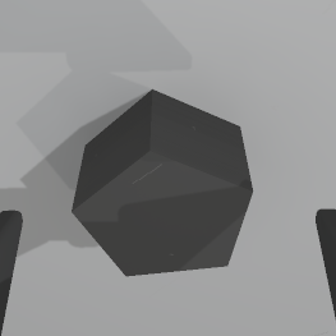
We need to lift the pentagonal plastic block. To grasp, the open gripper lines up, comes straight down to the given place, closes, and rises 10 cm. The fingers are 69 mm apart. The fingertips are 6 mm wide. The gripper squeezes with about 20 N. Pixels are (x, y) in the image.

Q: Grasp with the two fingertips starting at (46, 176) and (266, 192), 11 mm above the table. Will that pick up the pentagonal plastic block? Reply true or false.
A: true
